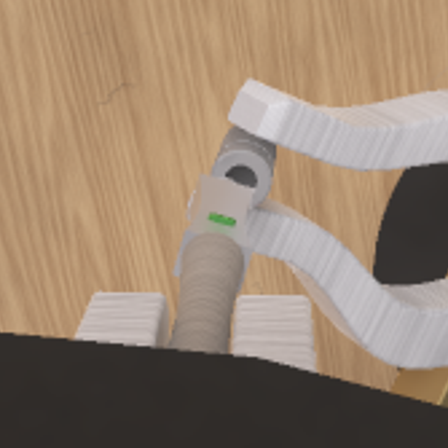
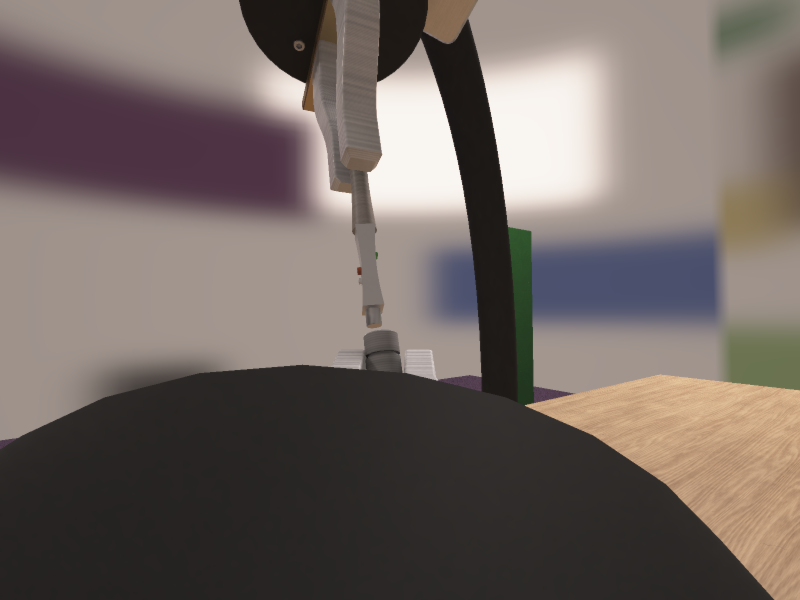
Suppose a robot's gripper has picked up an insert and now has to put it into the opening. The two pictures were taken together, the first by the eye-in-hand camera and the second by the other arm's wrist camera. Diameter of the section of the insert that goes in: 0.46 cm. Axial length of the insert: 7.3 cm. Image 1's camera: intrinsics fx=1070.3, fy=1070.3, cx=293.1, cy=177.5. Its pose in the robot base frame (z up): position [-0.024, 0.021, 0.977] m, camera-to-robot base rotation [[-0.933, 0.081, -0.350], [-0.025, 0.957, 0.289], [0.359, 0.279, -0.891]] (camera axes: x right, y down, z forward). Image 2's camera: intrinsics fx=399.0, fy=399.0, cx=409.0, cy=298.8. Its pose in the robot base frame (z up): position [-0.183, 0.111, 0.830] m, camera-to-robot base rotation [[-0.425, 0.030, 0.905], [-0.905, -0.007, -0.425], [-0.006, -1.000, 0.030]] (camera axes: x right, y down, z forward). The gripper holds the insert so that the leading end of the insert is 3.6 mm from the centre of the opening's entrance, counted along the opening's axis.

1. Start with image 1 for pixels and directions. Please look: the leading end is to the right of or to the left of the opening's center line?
Left

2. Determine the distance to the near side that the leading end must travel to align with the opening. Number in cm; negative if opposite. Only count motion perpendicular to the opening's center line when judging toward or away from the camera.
0.13

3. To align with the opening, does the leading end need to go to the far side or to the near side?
Near side
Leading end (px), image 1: (224, 190)
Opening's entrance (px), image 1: (240, 180)
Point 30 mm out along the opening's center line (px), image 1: (225, 238)
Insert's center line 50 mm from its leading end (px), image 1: (203, 317)
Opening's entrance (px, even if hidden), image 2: (380, 334)
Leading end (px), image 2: (374, 326)
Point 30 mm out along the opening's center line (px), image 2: (371, 245)
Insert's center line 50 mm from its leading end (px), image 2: (359, 185)
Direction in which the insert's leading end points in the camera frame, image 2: [0.13, 0.93, -0.35]
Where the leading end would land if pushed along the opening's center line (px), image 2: (375, 337)
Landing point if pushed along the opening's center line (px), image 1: (225, 185)

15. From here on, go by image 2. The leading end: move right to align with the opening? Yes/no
Yes

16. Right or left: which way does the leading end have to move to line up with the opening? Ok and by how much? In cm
Right, 0.15 cm
